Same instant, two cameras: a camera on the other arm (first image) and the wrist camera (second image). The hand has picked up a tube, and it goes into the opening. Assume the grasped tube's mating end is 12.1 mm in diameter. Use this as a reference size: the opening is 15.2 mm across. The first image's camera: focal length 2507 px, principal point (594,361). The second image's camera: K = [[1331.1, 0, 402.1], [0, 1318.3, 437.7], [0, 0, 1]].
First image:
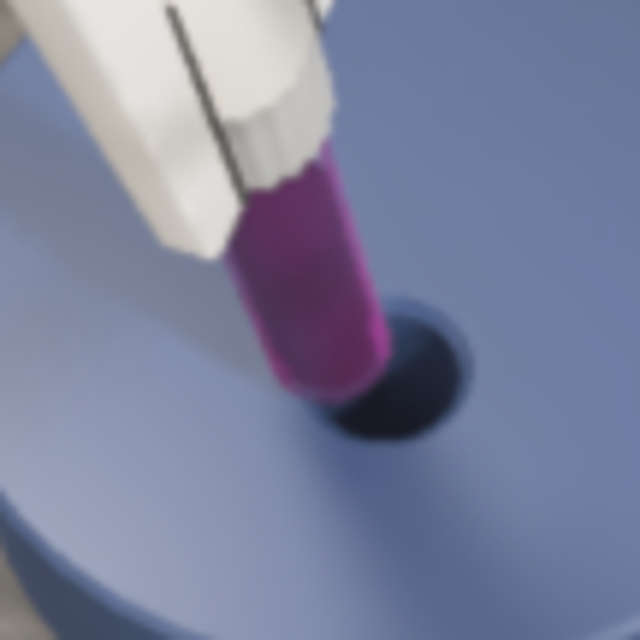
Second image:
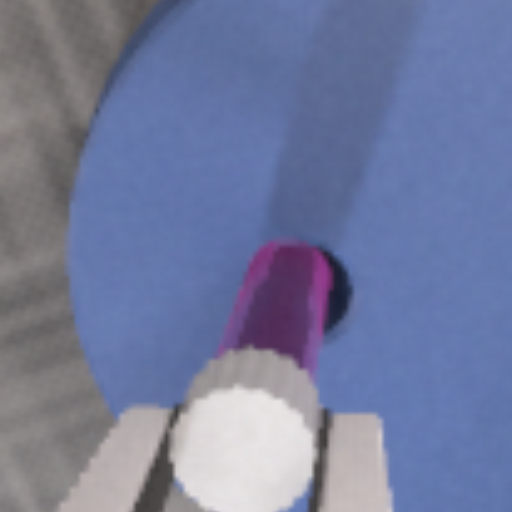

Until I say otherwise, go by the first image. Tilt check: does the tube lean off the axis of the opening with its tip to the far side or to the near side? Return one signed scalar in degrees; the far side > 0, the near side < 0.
+8
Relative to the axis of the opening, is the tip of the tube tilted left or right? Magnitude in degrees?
4 degrees right
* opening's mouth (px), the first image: (385,370)
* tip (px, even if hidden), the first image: (329,349)
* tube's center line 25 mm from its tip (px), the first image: (290,244)
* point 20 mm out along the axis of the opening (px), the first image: (373,262)
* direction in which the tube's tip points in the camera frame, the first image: [0.04, 0.38, 0.92]
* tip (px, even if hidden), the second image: (289,276)
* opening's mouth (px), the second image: (303,295)
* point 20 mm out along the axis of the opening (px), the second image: (316,340)
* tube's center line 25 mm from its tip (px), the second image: (274,333)
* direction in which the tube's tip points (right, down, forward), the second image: [0.00, -0.41, 0.91]
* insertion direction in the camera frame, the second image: [-0.16, -0.41, 0.90]
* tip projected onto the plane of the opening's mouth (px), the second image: (286,266)
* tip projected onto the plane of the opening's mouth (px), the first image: (333,376)
